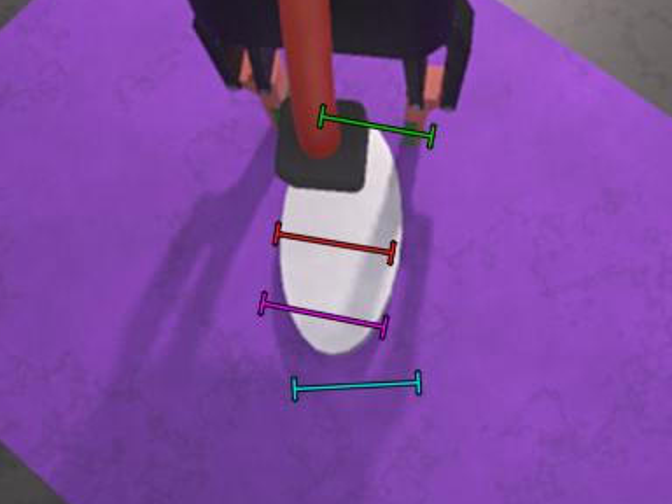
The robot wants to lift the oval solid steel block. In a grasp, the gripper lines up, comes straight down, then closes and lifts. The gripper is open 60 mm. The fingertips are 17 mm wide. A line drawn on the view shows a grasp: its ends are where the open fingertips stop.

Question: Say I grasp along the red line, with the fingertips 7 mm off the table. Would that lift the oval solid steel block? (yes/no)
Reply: no
